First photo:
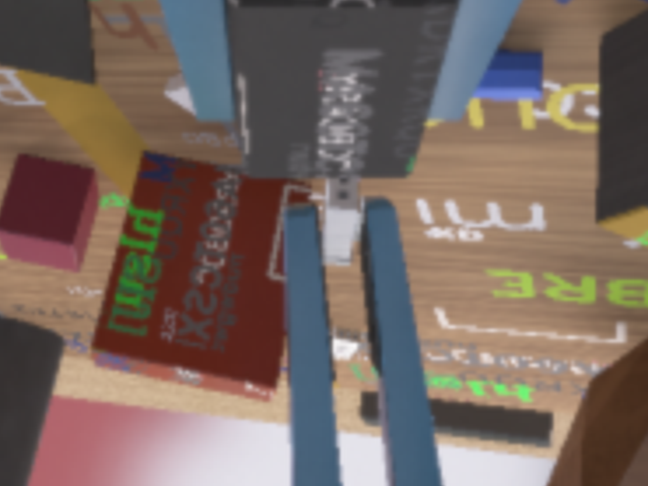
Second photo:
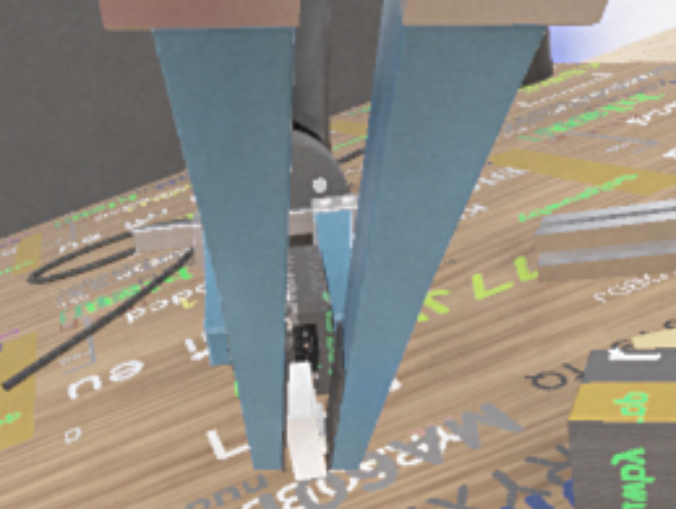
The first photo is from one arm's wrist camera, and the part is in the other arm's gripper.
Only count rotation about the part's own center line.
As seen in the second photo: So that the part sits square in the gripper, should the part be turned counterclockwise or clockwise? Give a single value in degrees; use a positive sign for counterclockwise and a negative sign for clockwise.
-11
